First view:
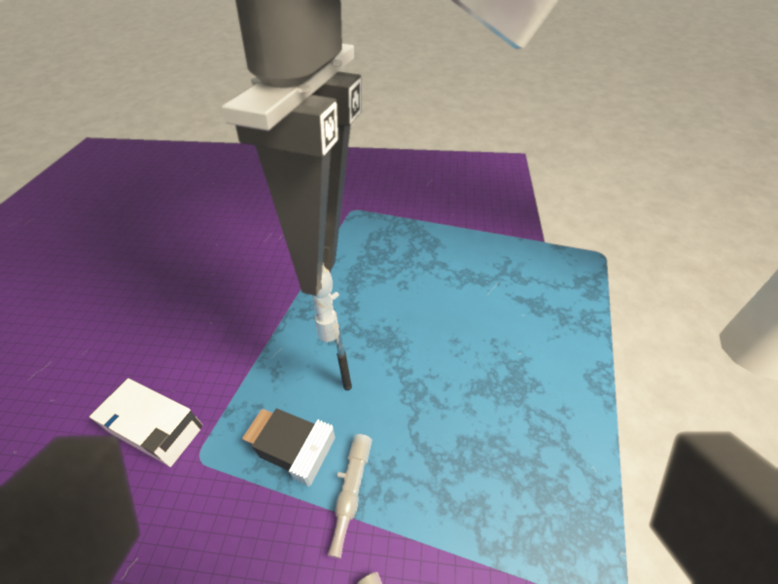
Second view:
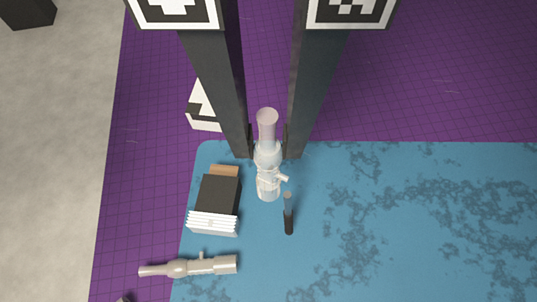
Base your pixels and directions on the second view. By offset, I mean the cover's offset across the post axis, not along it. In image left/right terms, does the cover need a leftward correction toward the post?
No
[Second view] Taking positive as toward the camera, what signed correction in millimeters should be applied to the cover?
+1.6 mm
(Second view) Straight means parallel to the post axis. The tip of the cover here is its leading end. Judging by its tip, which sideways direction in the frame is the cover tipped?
Left
